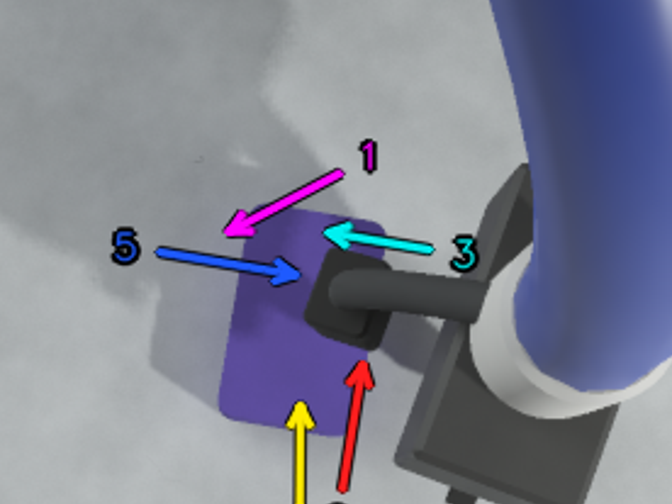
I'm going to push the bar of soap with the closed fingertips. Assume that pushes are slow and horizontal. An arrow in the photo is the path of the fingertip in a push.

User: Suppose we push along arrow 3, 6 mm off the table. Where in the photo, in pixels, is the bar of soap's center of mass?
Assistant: (301, 322)

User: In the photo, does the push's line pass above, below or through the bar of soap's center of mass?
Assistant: Above it

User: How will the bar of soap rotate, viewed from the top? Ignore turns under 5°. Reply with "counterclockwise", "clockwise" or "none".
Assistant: counterclockwise
